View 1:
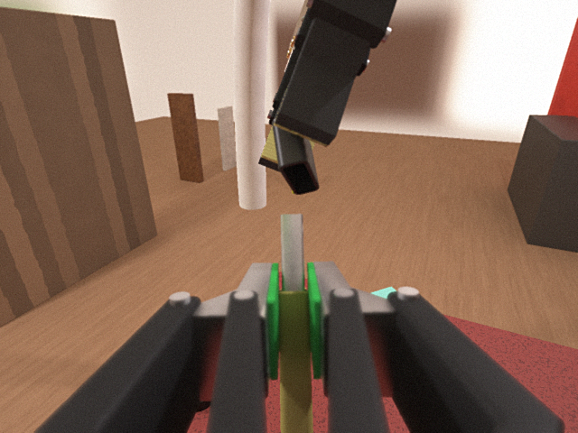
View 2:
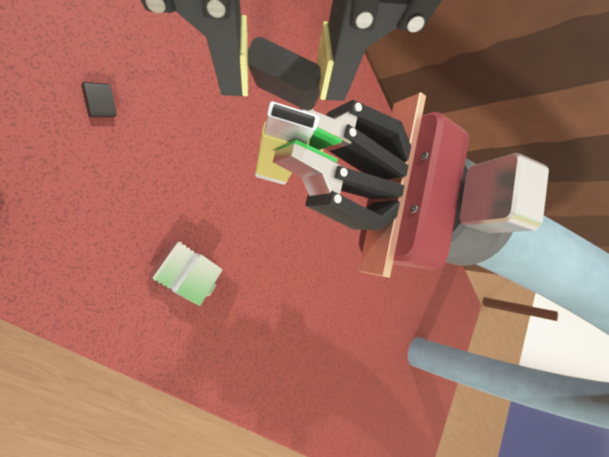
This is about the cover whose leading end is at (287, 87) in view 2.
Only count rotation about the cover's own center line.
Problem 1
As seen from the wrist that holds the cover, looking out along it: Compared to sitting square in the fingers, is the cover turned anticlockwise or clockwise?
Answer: Clockwise

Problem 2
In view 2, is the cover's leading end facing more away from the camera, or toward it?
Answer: Away

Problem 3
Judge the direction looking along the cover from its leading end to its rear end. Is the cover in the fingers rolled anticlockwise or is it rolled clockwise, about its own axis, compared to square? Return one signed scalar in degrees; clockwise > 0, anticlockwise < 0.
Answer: -27

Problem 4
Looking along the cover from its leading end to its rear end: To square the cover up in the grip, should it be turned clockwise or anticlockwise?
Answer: Clockwise
